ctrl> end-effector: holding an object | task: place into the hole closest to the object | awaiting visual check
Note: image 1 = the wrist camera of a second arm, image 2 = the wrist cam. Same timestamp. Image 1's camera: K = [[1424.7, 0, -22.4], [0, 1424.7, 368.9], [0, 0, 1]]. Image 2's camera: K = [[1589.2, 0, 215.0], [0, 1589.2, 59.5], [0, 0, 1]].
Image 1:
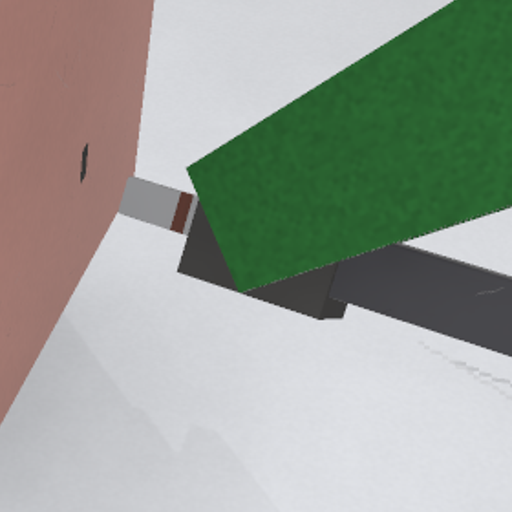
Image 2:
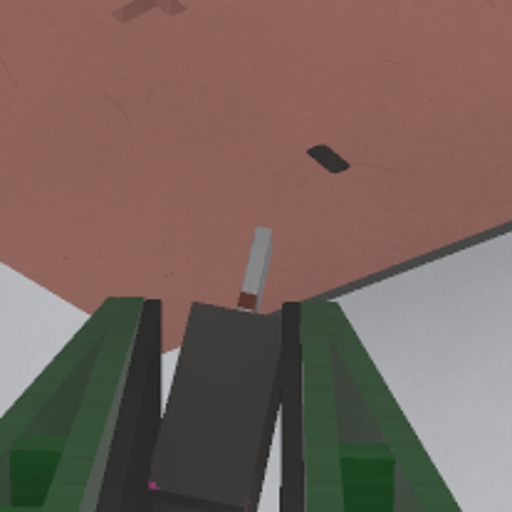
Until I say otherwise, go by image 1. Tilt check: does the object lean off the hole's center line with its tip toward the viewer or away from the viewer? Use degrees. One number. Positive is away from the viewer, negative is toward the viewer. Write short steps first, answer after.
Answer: If it were straight, the object would be seen about 79° from end-on
It's seen about 64° from end-on
Its tail end leans 79 - 64 = 15° toward the viewer, so its tip points away from the viewer
Answer: 15

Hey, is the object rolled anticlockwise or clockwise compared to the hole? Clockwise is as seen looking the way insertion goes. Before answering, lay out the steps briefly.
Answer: Across its tip, its midline runs from (120, 213) to (131, 175)
Matched to the hole, that would run from (126, 210) to (125, 178)
So it's rolled about 35° clockwise
Answer: clockwise

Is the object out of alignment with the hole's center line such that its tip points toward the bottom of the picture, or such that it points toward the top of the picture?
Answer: up

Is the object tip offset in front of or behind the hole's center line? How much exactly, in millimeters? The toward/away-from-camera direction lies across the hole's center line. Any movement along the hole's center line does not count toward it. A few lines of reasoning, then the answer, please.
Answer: Image 1: tip at (125, 194), hole at (84, 163)
Image 2: tip at (264, 239), hole at (328, 159)
Let g be the gap along the axis, d the offset away from image 1's camera, and s the offset downward in image 1
s ≈ 2.1 mm
In image 1 it looks 4.8 mm out along the axis: 0.97 g + 0.23 d = 4.8
In image 2 it looks -5.8 mm across the axis (right is positive): 0.99 d - 0.14 s = -5.8
Solving: g = 6.3 mm, d = -5.6 mm
Answer: in front, 5.6 mm

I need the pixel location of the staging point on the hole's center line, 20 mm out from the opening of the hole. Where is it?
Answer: (270, 209)

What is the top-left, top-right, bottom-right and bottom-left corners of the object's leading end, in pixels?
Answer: (128, 175), (134, 176), (123, 214), (117, 213)

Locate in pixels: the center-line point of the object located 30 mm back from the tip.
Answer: (412, 284)

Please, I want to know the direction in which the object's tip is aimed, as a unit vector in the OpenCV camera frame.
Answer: [-0.81, -0.33, 0.48]

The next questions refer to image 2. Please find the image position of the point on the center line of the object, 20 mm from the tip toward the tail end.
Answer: (209, 473)

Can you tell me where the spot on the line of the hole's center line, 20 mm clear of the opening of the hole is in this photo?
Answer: (350, 381)

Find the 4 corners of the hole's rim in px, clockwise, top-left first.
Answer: (303, 151), (323, 142), (352, 167), (333, 175)

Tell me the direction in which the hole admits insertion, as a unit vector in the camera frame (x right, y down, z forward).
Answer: [-0.04, -0.78, 0.62]

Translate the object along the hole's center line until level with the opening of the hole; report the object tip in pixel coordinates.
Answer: (259, 174)

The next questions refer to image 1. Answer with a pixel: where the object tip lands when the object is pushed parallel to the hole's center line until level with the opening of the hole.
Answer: (67, 179)

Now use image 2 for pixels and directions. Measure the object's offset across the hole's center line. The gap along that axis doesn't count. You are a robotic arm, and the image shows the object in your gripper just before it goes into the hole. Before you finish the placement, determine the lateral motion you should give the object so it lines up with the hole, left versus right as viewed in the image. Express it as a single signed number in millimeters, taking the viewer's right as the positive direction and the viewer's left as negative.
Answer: +5.7 mm

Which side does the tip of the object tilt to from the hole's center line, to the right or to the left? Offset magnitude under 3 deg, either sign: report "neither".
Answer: right

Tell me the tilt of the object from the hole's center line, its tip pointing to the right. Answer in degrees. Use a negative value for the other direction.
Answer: 15
